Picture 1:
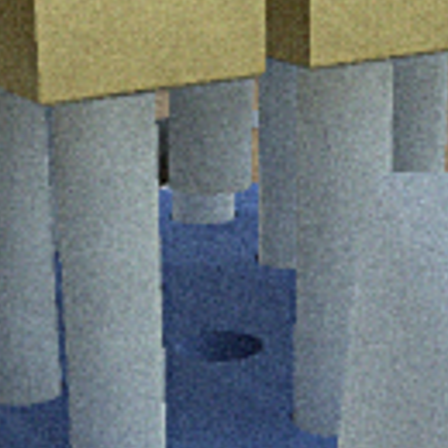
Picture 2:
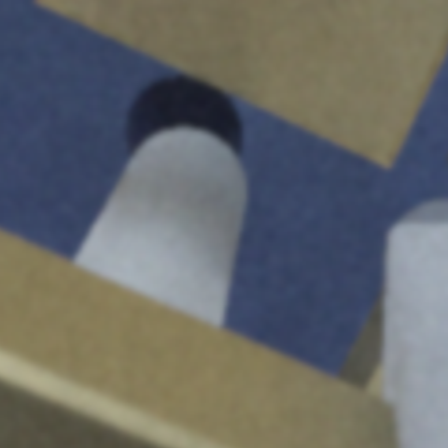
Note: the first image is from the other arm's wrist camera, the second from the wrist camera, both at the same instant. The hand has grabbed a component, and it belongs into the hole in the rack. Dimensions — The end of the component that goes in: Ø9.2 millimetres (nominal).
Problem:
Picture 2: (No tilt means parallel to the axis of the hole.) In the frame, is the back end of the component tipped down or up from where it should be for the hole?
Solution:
up

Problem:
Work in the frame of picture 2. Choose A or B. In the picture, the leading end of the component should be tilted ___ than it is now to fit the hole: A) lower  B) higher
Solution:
B
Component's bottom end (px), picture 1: [209, 184]
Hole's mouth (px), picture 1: [220, 345]
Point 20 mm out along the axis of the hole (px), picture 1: [217, 177]
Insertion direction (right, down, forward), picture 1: [0.04, 0.92, 0.40]
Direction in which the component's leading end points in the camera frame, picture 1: [0.01, 0.91, 0.42]
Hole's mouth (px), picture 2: [184, 135]
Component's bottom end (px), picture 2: [186, 190]
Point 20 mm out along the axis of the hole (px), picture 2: [162, 193]
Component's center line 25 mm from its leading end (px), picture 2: [152, 281]
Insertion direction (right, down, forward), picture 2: [-0.02, -0.43, 0.90]
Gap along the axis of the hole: 19.7 mm
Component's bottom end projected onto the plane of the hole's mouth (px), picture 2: [204, 133]
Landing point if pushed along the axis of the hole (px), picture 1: [212, 350]
